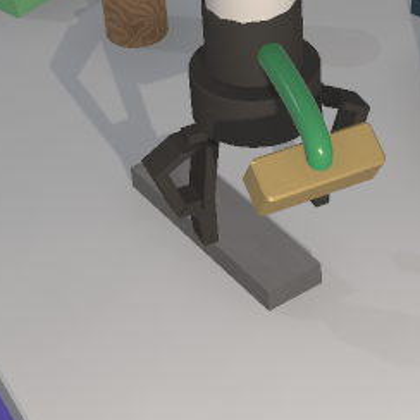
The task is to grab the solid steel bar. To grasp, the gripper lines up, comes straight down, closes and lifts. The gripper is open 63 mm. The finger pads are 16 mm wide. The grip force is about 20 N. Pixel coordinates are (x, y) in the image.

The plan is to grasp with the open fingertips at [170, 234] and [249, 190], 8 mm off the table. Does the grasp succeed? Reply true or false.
true
